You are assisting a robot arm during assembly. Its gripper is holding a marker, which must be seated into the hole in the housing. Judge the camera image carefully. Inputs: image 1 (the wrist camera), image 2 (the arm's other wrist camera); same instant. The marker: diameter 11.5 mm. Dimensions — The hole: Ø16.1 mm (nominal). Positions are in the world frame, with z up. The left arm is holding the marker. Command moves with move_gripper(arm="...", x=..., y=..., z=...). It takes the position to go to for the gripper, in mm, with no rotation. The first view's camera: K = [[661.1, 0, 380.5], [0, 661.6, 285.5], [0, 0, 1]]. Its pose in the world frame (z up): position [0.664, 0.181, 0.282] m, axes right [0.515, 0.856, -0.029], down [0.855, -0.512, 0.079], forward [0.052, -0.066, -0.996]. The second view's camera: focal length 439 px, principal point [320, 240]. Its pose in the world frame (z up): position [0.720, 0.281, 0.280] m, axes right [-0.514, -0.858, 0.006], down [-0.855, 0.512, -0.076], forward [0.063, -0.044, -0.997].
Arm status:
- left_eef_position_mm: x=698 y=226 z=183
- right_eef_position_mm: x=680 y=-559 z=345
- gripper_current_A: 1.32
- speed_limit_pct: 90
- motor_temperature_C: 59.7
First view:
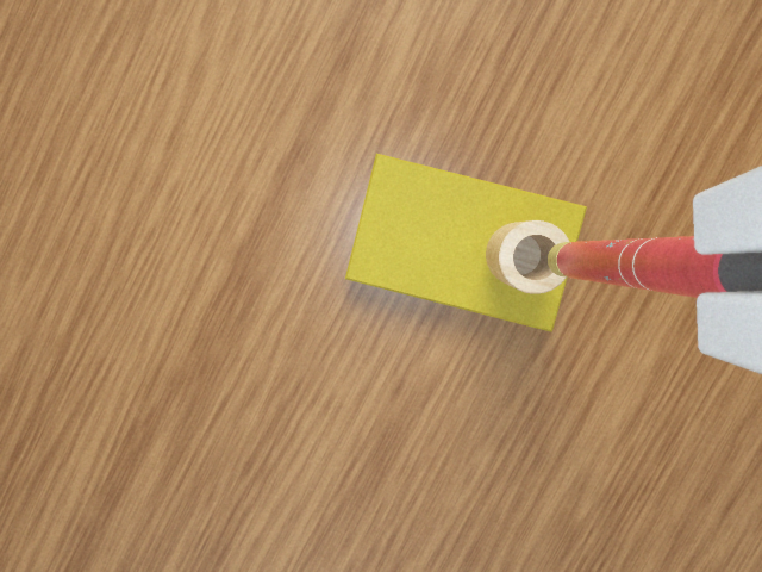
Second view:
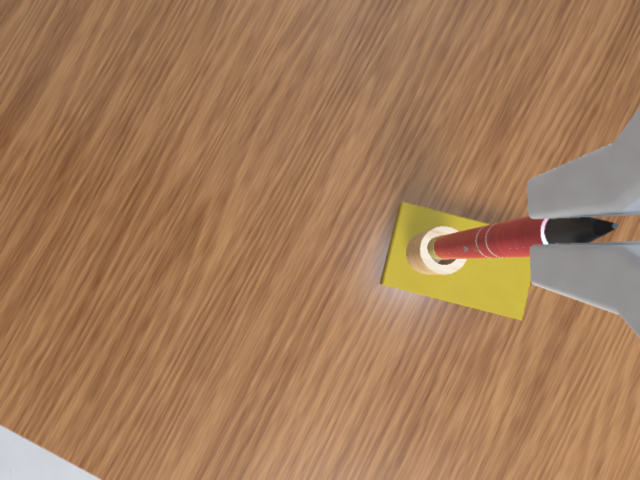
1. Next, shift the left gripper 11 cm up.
move_gripper(arm="left", x=698, y=226, z=293)
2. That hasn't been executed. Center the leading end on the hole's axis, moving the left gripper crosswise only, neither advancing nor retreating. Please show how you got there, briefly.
Now at x=698 y=226 z=183
Move by x=-4 y=-6 z=0
x: 698 - 4 = 694
y: 226 - 6 = 220
z: 183 + 0 = 183
Answer: move_gripper(arm="left", x=694, y=220, z=183)
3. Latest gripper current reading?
1.32 A
